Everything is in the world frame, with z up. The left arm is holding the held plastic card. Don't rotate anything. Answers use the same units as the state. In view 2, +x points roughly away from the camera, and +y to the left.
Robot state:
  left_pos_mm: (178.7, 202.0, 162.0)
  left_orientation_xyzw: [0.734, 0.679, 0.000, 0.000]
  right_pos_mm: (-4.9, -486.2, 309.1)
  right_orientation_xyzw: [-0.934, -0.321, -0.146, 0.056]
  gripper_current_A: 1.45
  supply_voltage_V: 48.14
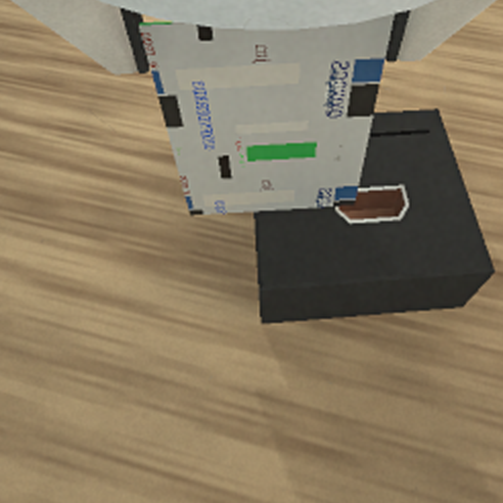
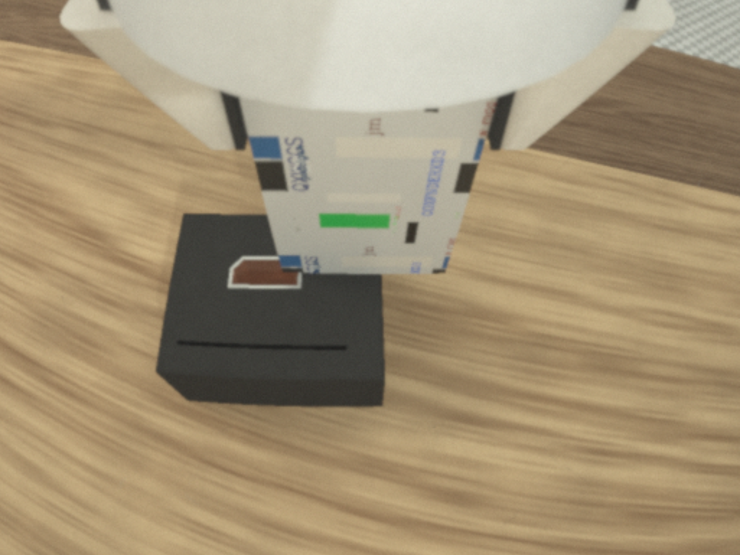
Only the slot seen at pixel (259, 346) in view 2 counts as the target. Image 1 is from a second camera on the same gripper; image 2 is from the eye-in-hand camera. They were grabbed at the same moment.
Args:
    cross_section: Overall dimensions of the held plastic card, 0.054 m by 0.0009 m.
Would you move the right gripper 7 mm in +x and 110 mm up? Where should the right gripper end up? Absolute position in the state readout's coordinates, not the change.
(2.1, -486.2, 419.1)
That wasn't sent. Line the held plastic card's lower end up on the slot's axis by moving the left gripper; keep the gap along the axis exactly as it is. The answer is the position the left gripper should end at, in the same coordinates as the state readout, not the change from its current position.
(154.5, 236.5, 162.0)
